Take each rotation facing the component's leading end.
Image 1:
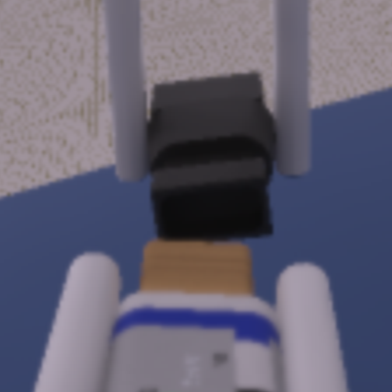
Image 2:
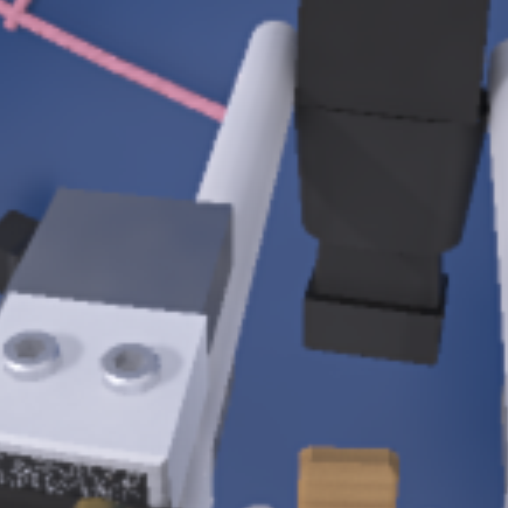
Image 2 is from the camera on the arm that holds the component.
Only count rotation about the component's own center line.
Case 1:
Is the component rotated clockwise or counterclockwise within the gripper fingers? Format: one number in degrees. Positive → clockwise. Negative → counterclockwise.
-5

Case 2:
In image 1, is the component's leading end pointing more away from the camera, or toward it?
Toward
